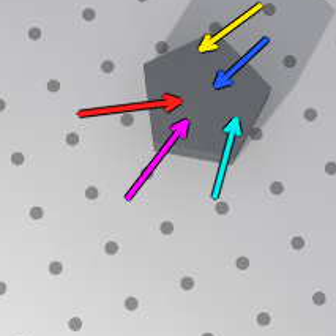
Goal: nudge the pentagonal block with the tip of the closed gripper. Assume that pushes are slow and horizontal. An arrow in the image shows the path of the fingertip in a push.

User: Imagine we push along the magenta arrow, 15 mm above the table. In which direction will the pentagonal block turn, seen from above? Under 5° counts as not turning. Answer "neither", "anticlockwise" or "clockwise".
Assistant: neither
